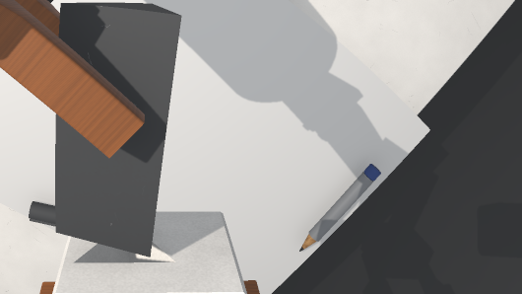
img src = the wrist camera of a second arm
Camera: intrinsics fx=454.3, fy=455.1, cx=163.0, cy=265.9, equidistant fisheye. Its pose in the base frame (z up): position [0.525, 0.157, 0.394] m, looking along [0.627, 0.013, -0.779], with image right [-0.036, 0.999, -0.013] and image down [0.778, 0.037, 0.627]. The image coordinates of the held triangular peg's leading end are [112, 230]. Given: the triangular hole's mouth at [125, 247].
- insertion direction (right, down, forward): [-0.01, 0.83, 0.56]
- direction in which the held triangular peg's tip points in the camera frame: [-0.12, 0.79, 0.60]
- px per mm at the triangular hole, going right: 3.3
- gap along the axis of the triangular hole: 5.8 mm
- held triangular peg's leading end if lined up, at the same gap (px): [124, 230]
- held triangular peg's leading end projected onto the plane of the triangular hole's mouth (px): [113, 246]
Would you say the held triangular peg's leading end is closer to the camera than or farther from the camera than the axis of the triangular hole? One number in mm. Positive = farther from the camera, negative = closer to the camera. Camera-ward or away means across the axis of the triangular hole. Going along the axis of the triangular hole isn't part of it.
0.6
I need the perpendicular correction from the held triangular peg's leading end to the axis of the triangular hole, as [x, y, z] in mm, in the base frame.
[-0.1, 3.8, 0.1]
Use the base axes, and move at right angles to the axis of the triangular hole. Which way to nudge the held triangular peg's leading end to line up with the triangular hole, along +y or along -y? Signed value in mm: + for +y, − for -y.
3.8
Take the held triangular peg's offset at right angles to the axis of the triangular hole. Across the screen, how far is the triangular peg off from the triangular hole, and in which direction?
3.7 mm to the left
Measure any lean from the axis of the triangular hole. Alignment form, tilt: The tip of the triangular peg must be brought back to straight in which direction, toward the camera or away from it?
The tip must be brought back 4° toward the camera.
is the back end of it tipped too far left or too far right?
right
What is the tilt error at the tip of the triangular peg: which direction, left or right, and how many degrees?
Left, 6°
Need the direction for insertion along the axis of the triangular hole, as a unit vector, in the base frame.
[1.00, 0.03, 0.09]
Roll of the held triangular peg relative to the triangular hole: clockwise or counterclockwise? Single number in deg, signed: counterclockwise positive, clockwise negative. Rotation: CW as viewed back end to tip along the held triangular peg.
-17
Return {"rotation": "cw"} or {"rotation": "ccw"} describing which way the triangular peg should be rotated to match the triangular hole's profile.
{"rotation": "ccw"}
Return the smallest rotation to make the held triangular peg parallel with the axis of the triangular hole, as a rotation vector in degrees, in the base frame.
[0, -3, 6]
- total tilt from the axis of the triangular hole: 7°
